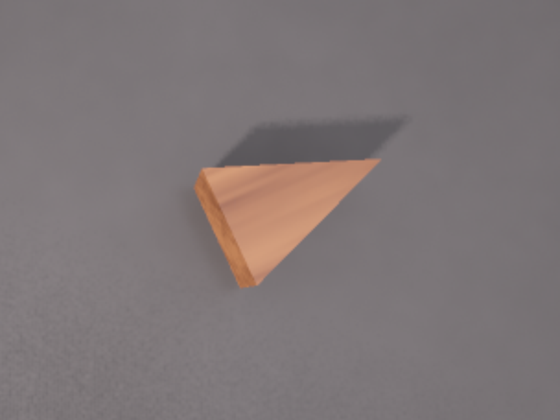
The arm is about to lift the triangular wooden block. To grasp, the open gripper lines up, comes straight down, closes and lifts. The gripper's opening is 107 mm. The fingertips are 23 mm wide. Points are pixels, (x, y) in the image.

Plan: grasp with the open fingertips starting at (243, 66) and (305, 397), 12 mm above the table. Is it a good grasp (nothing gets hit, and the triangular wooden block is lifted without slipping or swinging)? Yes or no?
Yes
